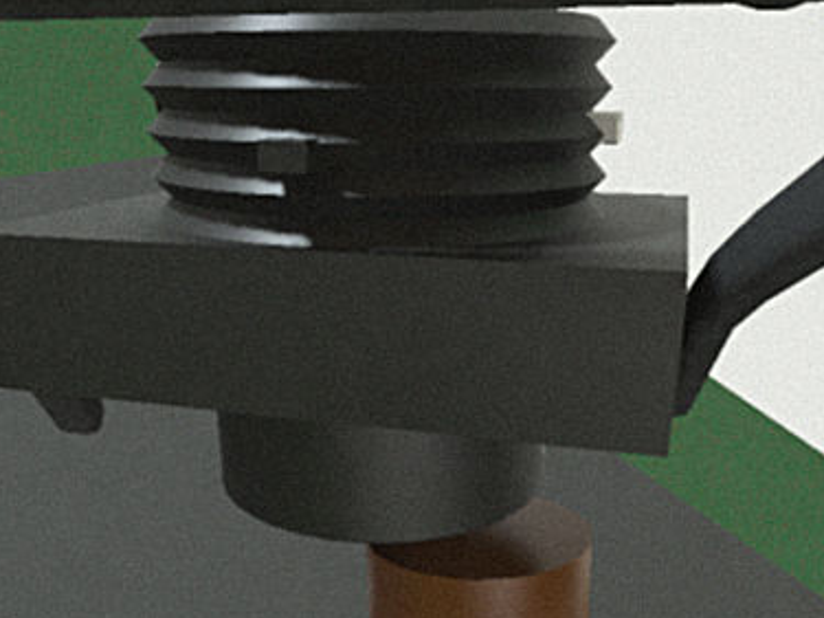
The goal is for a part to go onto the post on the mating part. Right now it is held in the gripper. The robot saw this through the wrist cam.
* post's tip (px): [477, 530]
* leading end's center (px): [383, 470]
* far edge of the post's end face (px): [471, 490]
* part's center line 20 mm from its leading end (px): [381, 282]
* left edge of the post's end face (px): [365, 532]
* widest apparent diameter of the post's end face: 226 px
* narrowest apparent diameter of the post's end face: 89 px
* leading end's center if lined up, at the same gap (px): [477, 480]
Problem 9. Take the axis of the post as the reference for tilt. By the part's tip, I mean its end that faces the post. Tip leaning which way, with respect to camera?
Away from the camera.
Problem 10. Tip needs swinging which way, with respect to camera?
Toward the camera.
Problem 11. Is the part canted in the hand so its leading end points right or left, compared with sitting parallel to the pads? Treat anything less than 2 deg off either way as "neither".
neither
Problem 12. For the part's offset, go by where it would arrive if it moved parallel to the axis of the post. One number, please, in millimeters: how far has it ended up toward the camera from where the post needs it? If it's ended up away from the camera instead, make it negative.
-3.8 mm
